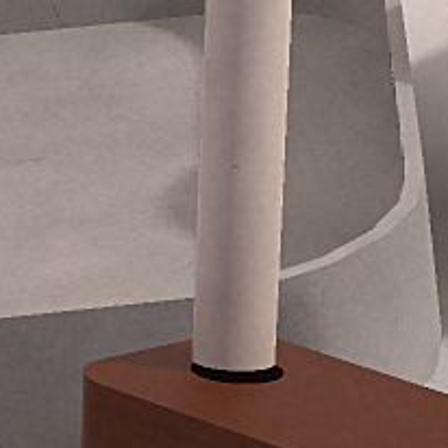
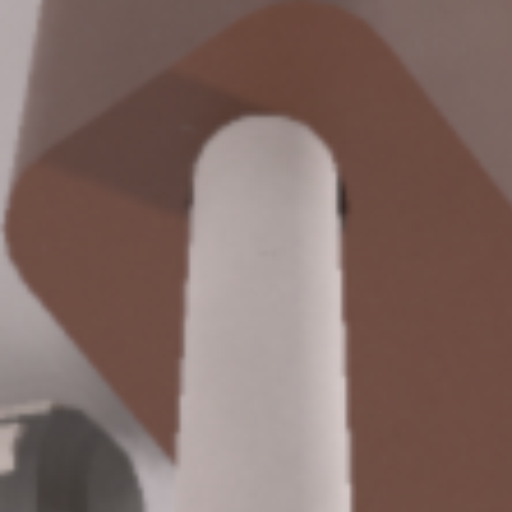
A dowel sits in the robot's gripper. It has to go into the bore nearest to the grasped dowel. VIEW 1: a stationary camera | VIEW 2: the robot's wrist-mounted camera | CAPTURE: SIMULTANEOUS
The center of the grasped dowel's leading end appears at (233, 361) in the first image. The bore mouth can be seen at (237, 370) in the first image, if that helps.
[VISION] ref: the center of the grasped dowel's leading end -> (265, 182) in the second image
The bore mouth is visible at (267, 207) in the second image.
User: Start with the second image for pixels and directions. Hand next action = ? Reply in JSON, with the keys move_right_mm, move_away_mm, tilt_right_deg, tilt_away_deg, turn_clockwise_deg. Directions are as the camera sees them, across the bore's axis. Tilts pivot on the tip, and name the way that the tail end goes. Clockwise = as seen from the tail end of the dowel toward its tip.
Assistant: {"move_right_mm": 0.1, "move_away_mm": 1.7, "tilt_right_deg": 0, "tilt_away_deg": 4, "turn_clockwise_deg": 0}
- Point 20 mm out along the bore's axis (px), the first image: (247, 168)
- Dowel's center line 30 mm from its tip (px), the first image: (246, 52)
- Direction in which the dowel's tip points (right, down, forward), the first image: [-0.08, 0.96, 0.28]
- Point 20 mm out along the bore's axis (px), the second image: (265, 377)
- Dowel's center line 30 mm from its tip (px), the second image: (263, 413)
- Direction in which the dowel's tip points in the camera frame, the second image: [-0.03, -0.26, 0.96]
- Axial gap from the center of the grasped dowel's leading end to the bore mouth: 0.4 mm
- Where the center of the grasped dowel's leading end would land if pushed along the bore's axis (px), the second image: (265, 179)
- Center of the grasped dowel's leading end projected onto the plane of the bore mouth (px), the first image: (233, 365)
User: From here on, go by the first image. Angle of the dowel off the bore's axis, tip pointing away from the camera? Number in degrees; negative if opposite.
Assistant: -4
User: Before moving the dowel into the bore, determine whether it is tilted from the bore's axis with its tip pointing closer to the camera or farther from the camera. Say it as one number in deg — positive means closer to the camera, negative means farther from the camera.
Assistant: 4
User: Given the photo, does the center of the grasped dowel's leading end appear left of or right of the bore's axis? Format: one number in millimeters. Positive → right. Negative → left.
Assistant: -0.4
